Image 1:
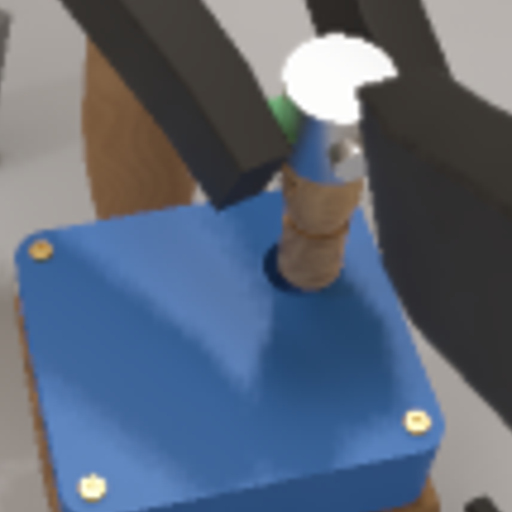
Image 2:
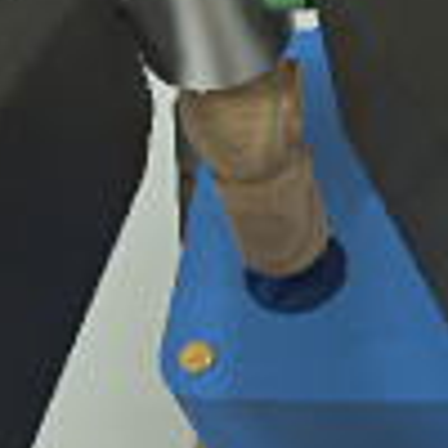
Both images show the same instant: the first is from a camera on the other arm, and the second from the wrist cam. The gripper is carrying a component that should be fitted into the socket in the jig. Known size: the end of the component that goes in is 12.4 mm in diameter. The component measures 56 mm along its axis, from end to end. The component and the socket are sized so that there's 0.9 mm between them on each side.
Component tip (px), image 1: [309, 263]
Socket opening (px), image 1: [298, 266]
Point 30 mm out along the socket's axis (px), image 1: [312, 171]
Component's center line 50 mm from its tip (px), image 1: [336, 101]
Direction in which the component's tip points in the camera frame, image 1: [0.00, 0.55, 0.83]
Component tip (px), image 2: [283, 239]
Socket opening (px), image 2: [295, 270]
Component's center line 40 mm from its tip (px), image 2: [215, 24]
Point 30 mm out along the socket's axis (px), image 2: [242, 130]
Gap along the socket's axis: 4 mm
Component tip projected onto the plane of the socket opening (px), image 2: [289, 255]
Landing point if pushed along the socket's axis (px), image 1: [307, 274]
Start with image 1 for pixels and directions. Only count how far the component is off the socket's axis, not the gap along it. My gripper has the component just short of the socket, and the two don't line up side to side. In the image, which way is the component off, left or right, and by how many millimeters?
Right, 2 mm
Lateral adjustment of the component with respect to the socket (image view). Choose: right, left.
Left
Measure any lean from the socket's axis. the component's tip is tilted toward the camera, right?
no
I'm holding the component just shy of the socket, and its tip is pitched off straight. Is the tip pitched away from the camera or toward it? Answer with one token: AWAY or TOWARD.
AWAY
